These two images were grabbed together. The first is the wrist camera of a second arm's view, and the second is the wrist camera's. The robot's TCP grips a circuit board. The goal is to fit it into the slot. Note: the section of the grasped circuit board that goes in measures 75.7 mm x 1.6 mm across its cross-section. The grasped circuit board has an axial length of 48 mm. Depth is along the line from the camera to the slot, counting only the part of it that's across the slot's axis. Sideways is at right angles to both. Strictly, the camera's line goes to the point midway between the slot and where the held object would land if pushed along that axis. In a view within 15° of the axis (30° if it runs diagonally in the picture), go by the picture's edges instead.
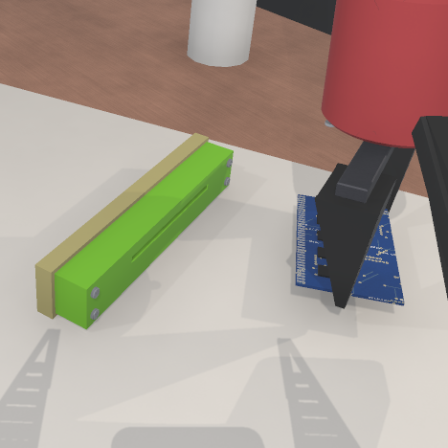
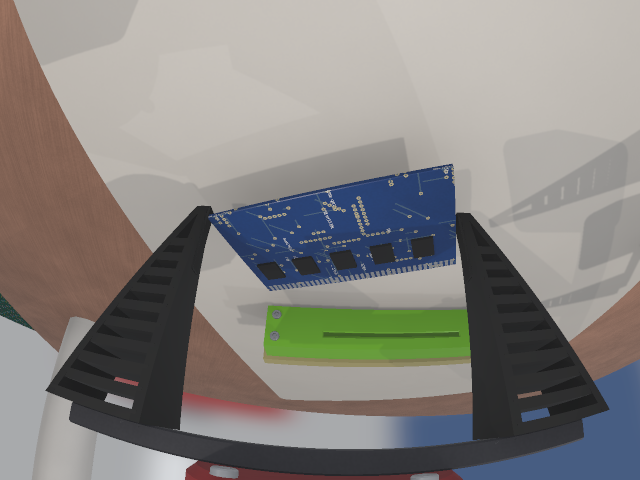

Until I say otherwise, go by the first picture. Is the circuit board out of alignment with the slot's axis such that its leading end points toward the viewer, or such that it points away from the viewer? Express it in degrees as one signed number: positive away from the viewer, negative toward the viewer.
-17
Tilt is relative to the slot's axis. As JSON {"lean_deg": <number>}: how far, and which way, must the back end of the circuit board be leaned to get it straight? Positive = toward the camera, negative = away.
{"lean_deg": 17}
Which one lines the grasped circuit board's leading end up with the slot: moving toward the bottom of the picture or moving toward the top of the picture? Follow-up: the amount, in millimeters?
16 mm down
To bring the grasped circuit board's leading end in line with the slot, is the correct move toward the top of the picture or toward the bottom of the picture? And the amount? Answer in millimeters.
16 mm down
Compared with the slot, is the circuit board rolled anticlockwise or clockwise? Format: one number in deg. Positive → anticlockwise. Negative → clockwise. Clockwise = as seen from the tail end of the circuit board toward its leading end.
-1
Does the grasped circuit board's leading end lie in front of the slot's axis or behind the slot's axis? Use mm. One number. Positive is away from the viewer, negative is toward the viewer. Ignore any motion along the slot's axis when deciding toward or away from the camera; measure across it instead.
22
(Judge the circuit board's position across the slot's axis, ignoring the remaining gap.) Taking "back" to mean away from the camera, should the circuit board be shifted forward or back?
forward
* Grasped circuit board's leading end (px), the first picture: (296,235)
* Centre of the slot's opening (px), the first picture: (172,220)
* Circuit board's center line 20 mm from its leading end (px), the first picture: (337,242)
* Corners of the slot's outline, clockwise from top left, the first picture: (133,256), (207,184), (206,189), (132,261)
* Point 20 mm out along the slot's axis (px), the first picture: (207,234)
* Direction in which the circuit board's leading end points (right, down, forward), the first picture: [-0.97, -0.16, 0.18]
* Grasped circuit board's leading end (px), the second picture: (358,278)
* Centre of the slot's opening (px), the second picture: (394,335)
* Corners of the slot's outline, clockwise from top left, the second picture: (324,331), (458,331), (458,336), (324,336)
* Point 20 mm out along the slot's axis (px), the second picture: (403,320)
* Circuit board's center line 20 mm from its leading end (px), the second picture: (344,248)
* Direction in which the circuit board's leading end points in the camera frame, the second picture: [0.31, 0.61, 0.72]
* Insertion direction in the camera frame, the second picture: [-0.04, 0.63, 0.78]
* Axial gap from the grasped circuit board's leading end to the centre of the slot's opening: 56 mm
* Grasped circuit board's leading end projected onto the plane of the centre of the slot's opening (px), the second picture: (344,332)
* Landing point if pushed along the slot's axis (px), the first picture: (197,197)
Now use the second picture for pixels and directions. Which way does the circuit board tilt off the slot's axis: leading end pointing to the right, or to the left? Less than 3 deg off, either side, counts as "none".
Right
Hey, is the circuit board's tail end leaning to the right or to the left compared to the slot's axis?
Left
